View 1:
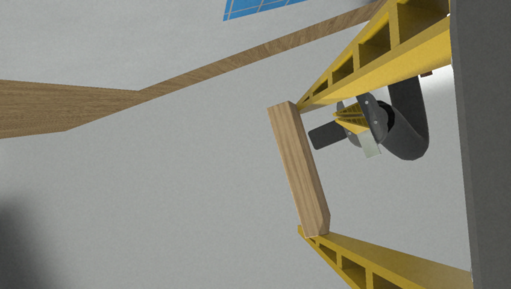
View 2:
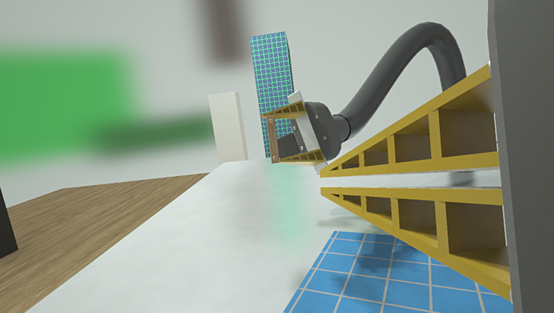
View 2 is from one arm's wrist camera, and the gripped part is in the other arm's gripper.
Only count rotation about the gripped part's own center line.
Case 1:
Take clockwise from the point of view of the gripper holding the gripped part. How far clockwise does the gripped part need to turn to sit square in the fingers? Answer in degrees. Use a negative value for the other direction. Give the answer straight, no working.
+13
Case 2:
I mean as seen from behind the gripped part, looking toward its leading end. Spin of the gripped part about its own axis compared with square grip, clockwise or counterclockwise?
counterclockwise
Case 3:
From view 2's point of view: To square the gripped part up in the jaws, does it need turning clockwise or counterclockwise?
counterclockwise
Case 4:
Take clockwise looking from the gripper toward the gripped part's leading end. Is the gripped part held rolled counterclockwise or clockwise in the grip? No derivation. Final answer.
counterclockwise
